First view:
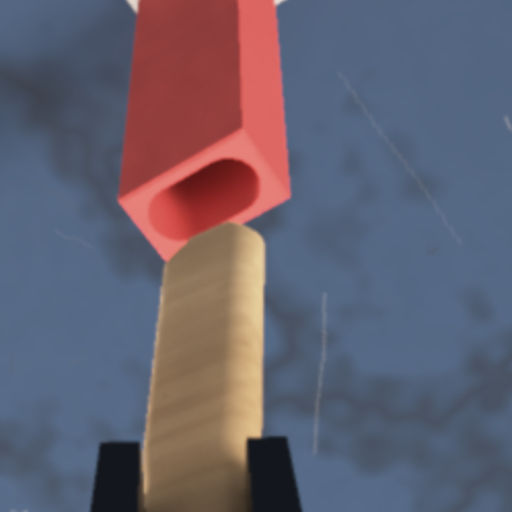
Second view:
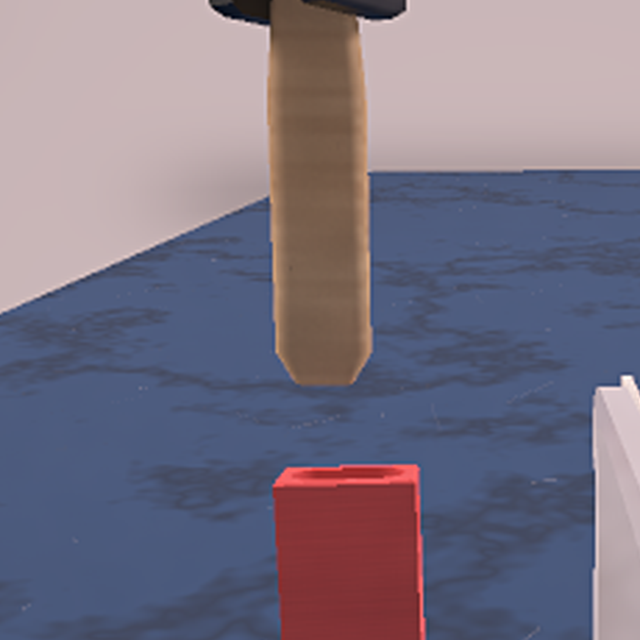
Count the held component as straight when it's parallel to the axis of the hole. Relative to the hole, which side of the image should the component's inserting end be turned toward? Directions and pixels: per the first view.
Left

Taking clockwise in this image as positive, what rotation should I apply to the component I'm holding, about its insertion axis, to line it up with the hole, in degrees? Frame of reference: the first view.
-4°

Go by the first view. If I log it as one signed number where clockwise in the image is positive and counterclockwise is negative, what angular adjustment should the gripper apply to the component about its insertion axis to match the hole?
-4°

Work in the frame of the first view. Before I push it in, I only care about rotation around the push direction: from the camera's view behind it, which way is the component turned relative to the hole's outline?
Clockwise

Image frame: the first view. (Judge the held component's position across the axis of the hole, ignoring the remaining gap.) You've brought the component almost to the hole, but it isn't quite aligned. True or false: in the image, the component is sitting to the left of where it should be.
False

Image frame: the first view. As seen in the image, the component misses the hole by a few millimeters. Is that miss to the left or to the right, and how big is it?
To the right, 1.4 mm

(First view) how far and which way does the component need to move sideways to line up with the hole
1.4 mm left

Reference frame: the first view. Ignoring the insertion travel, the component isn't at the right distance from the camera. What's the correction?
Move it farther from the camera.

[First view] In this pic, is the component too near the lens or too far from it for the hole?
Too near

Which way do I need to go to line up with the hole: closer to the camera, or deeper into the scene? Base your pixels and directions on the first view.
Deeper into the scene.
